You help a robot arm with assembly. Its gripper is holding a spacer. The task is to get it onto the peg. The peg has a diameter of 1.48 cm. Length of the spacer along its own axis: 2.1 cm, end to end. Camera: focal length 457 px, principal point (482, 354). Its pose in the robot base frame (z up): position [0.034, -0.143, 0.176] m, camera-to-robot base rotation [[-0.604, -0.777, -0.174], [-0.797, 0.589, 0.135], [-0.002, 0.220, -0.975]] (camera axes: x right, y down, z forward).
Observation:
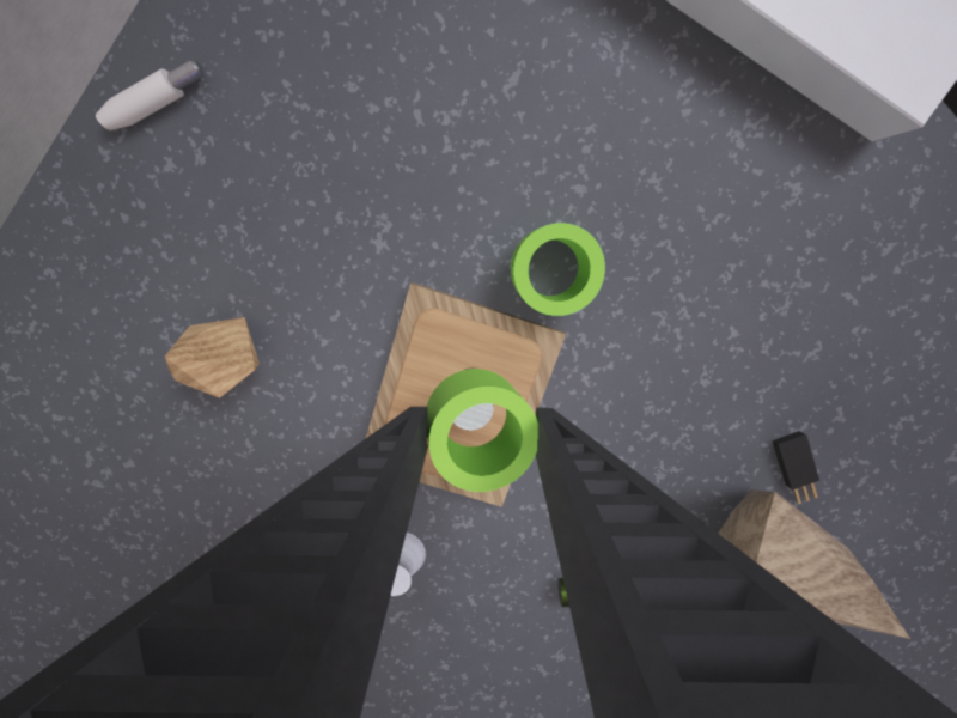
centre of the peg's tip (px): (470, 408)
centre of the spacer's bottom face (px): (473, 415)
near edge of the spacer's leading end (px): (476, 368)
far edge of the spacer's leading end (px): (470, 460)
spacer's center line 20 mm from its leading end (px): (484, 439)
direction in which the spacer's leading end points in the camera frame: [-0.17, -0.20, 0.96]
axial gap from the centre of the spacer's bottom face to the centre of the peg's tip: 0.0053 m
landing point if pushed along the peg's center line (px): (473, 409)
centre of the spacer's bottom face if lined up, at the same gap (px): (470, 414)

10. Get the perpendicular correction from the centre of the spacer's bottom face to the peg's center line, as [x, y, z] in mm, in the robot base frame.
[0.8, 0.7, 0.0]

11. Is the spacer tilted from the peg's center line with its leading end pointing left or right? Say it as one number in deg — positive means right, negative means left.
-10

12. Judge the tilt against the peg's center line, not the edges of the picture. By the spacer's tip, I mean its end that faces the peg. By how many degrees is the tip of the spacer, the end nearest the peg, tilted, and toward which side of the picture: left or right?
10° to the left

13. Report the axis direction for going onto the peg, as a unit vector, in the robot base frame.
[0.00, 0.00, -1.00]

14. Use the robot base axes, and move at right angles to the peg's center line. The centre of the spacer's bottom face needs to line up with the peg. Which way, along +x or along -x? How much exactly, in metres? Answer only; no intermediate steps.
+x, 0.0008 m

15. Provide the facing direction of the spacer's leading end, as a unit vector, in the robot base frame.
[0.10, 0.15, -0.98]
